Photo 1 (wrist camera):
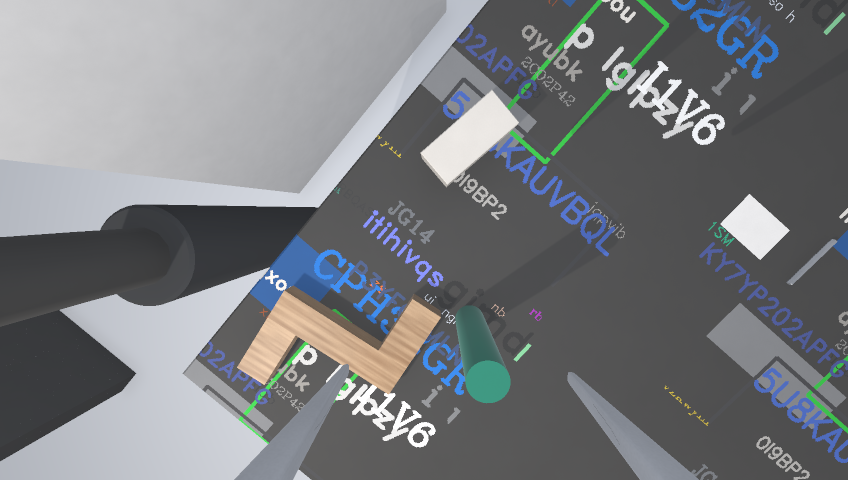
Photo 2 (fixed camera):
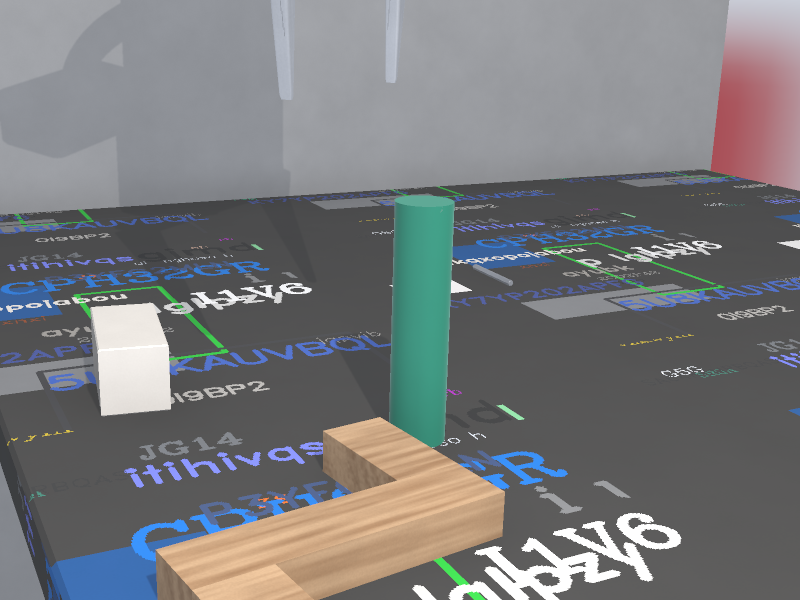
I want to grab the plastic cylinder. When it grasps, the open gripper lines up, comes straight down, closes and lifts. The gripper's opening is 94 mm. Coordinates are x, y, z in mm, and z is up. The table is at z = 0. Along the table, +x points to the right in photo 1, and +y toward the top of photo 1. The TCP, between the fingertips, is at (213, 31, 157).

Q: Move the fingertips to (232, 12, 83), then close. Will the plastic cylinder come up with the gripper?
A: No.

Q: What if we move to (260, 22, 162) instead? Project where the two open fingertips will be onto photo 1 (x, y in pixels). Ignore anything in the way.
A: (457, 397) and (687, 406)

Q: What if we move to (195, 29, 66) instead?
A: (357, 310) and (490, 314)
